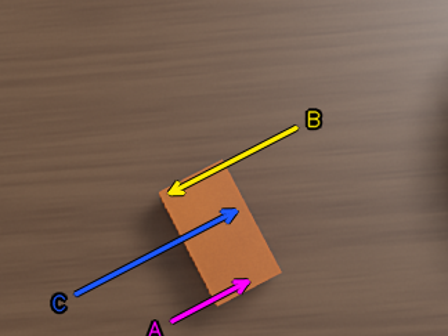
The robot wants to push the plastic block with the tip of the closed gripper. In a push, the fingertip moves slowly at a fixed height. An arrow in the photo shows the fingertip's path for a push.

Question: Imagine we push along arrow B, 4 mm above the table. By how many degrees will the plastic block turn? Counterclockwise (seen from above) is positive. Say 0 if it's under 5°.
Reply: 64
